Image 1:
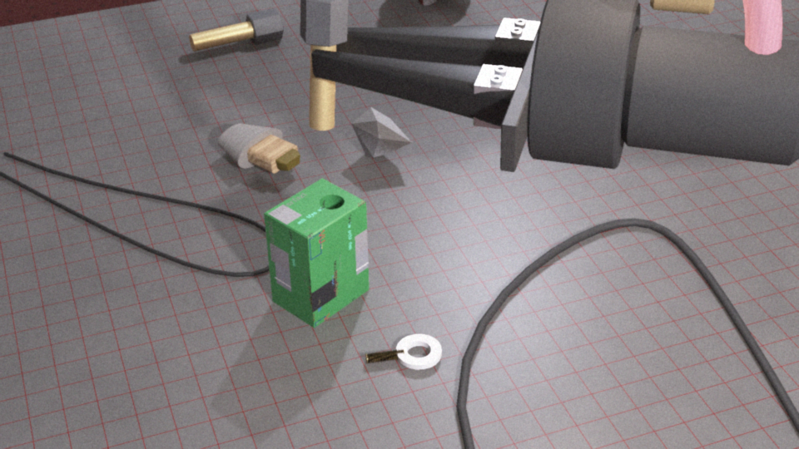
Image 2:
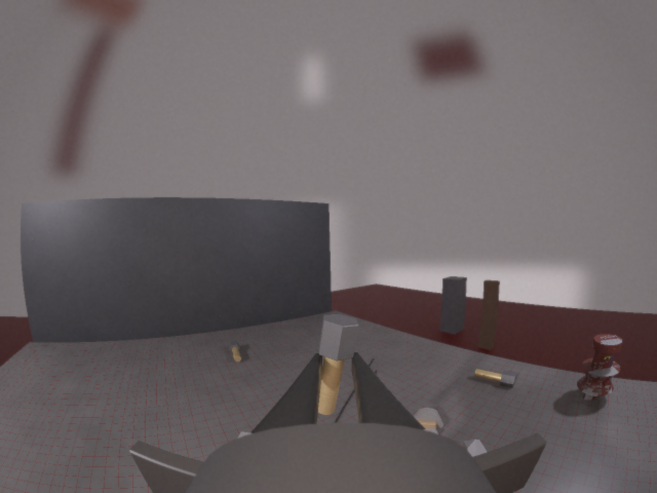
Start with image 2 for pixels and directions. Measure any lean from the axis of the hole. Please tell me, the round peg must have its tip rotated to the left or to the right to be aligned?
To the right.

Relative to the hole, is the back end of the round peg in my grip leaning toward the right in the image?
Yes

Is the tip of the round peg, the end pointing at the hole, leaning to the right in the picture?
No

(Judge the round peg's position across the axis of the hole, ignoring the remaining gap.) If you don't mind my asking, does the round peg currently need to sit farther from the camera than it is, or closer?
closer

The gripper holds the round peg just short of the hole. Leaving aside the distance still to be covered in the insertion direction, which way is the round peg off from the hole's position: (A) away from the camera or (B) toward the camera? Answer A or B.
A
